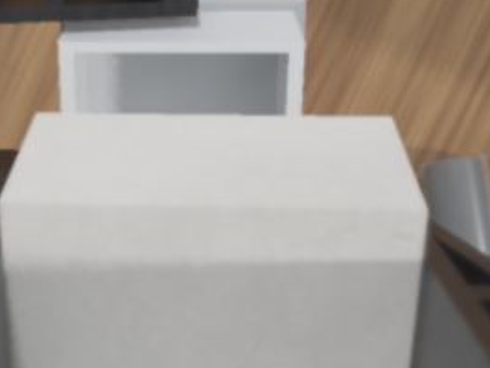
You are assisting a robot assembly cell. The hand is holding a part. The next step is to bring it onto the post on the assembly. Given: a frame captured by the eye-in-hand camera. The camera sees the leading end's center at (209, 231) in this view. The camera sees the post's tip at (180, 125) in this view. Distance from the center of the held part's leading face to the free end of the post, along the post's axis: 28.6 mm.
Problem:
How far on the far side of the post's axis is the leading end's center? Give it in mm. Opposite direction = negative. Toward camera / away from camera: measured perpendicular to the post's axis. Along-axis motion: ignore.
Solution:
2.4

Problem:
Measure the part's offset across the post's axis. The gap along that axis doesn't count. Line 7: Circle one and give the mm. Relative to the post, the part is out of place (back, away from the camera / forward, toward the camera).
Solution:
Back, away from the camera, 2.4 mm

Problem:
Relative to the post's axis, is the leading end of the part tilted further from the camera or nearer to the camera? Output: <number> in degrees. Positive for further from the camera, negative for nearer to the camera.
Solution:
-2.9

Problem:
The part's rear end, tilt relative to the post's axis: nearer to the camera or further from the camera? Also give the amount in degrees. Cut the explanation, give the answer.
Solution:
further, 2.9°

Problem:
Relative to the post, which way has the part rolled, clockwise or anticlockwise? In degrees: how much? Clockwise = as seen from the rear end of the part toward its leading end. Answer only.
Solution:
0.0°

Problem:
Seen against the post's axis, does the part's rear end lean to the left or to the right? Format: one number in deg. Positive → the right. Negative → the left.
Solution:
-1.4

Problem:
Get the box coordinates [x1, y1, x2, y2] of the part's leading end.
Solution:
[37, 111, 391, 341]

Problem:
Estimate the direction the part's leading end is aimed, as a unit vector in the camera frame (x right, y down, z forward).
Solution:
[0.08, -0.44, 0.90]

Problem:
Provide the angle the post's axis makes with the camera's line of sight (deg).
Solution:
19.3°

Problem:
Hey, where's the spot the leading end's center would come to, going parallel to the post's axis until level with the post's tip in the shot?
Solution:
(206, 141)

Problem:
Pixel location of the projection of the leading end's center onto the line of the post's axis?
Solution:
(177, 211)
